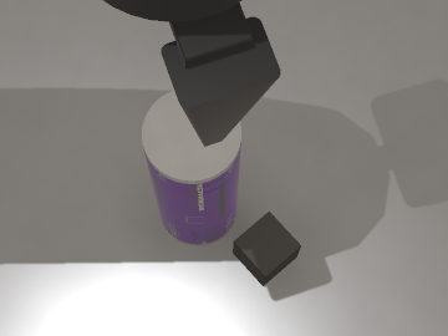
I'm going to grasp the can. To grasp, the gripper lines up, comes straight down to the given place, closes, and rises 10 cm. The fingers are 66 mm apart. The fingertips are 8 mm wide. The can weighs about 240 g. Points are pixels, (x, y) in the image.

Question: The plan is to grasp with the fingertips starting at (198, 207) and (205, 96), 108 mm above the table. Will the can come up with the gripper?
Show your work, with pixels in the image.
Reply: Way in: clear.
The fingers overlap it by 26 mm from their tips.
Width at the pads: 52 mm
Once gripped, the pads press on it head-on.
Weight: about 240 g
Center of mass: (195, 176), 5 mm horizontally from the middle of where it's gripped
The pads can hold that.
Answer: Yes
